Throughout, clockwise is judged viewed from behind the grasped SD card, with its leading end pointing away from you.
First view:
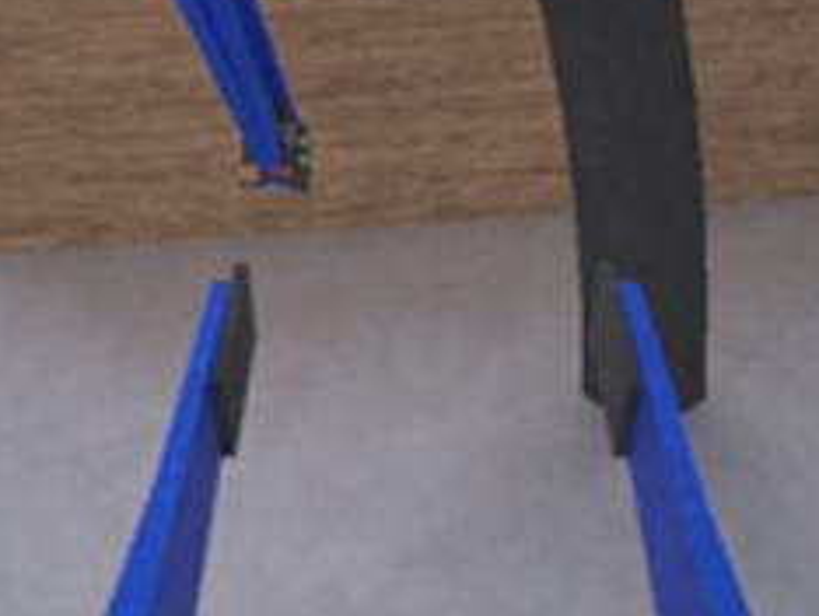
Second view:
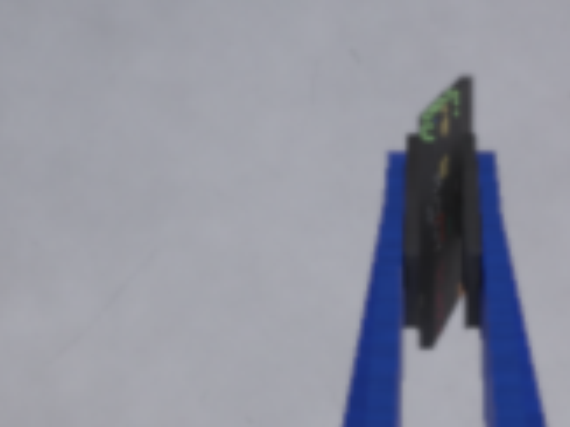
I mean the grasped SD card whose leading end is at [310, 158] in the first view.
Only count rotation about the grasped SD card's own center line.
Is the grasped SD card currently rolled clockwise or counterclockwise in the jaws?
Counterclockwise
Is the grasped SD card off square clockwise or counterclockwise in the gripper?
Counterclockwise
